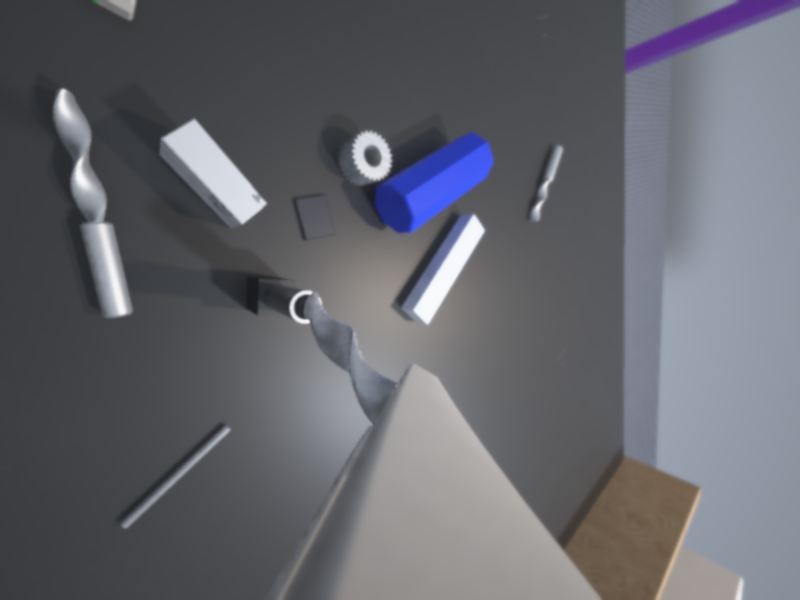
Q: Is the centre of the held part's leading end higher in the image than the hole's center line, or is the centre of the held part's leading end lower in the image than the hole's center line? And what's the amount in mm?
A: higher, 1 mm
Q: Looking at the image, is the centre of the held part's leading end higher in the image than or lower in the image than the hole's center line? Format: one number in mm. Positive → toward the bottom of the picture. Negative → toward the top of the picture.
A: -1
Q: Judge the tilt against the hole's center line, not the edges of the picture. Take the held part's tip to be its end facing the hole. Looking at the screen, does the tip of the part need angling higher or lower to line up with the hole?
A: Lower
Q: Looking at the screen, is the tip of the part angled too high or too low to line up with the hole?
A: Too high
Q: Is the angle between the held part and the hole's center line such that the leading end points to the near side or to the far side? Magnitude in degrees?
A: near side, 8 degrees
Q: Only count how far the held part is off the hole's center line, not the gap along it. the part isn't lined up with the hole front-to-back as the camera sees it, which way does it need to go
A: back, away from the camera
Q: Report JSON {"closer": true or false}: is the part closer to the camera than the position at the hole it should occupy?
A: {"closer": true}
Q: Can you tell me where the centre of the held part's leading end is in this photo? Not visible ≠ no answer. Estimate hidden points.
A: x=311, y=306
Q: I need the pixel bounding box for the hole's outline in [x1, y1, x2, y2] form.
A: [293, 294, 318, 320]
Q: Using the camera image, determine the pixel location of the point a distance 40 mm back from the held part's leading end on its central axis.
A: x=375, y=388
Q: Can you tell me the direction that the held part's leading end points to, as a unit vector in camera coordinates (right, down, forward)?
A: [-0.56, -0.47, 0.68]
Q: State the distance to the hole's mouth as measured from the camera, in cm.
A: 14.2 cm
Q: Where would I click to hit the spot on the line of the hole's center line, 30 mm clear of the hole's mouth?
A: x=339, y=317
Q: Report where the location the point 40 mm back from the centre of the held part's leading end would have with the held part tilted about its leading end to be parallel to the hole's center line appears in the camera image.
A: x=382, y=328
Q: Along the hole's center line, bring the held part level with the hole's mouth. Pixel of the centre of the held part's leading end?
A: x=278, y=295
